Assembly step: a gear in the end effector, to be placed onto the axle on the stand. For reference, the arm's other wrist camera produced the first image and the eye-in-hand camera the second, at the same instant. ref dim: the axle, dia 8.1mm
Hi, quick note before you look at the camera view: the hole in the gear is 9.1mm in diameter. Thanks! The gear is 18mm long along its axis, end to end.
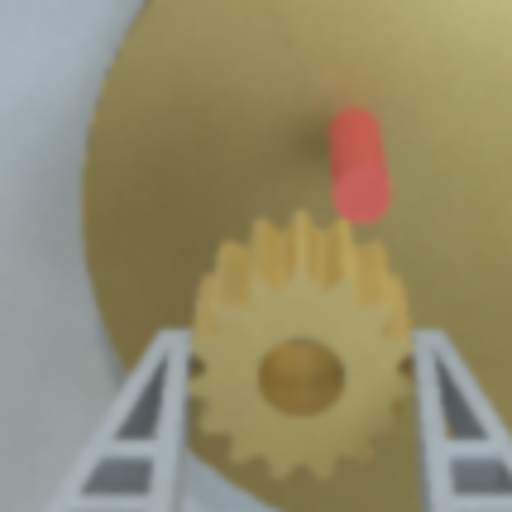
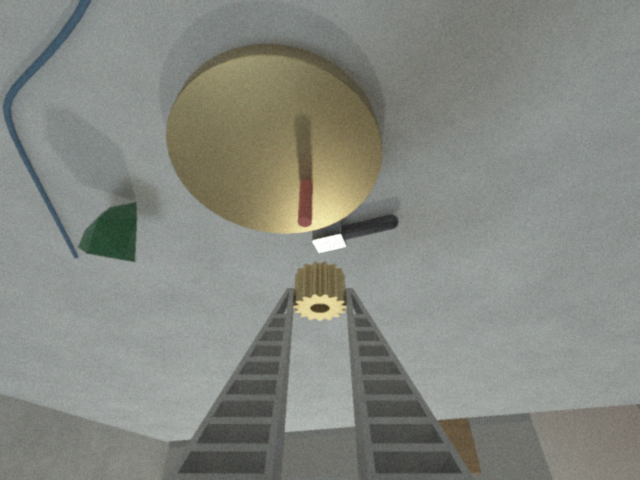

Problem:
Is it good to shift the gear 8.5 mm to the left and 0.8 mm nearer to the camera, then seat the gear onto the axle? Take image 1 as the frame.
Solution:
No. That move goes the wrong way. Shift the gear 8.5 mm to the right and 0.8 mm nearer to the camera. Then guide it straight on.
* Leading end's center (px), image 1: [301, 309]
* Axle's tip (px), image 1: [361, 196]
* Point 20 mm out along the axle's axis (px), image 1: [368, 247]
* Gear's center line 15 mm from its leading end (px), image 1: [301, 366]
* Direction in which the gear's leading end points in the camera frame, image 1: [0.00, -0.28, 0.96]
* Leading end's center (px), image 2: [320, 275]
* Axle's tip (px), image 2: [304, 222]
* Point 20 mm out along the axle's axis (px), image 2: [303, 250]
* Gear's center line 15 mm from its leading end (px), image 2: [320, 302]
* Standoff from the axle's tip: 36.5 mm
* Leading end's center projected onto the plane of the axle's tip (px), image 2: [320, 220]
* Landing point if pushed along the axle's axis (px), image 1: [301, 205]
